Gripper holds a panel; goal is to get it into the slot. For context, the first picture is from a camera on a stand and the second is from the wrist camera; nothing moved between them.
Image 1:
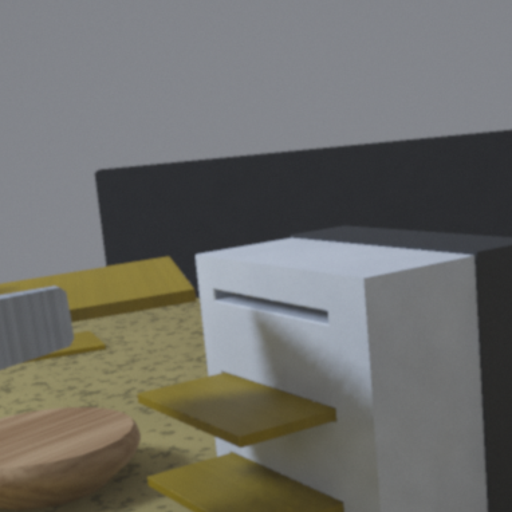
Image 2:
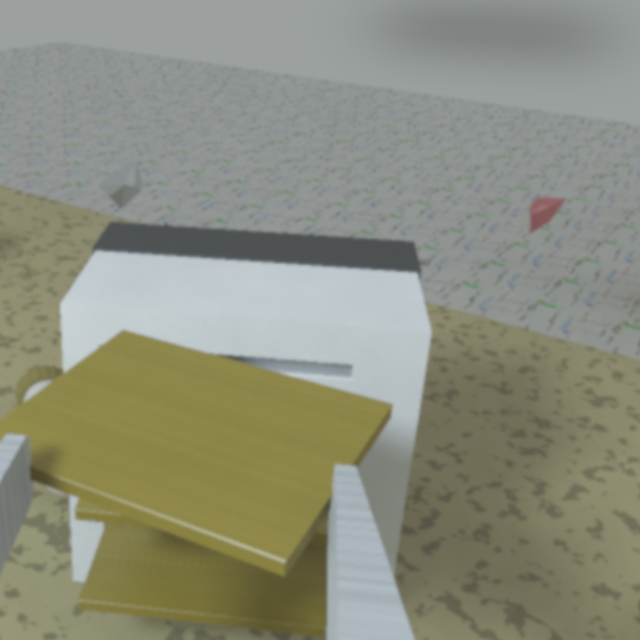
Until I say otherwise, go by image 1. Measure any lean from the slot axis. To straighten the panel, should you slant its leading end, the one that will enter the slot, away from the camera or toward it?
away
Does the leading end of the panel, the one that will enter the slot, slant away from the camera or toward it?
toward
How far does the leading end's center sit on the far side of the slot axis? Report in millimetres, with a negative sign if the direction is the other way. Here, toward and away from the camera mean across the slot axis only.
-9.1
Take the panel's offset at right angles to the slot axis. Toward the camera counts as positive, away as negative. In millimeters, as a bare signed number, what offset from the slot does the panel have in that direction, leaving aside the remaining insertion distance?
9.1
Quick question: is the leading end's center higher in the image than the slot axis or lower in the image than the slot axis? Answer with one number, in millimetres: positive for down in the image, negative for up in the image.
-11.0
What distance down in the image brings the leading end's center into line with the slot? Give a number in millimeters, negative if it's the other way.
11.0
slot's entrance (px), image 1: (265, 305)
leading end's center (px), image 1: (181, 276)
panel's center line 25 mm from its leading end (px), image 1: (76, 293)
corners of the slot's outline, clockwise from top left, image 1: (213, 289), (327, 311), (328, 324), (214, 300)
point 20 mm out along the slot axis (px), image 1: (198, 319)
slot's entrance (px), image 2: (224, 362)
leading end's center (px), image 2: (248, 370)
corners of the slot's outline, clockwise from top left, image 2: (100, 345), (352, 366), (351, 379), (100, 358)
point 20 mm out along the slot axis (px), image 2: (213, 408)
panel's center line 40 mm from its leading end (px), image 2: (131, 486)
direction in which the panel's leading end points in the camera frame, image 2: [0.48, -0.41, 0.77]
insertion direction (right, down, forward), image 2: [0.13, -0.44, 0.89]
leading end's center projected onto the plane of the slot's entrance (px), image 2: (258, 311)
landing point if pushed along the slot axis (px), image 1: (275, 259)
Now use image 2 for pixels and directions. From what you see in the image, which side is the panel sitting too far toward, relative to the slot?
The right
